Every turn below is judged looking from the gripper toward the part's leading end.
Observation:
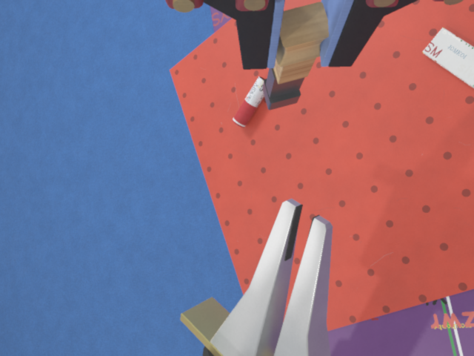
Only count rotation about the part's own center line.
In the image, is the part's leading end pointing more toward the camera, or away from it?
away
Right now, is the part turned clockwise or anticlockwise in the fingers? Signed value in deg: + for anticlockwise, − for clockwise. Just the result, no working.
13
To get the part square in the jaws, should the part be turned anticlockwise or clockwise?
clockwise
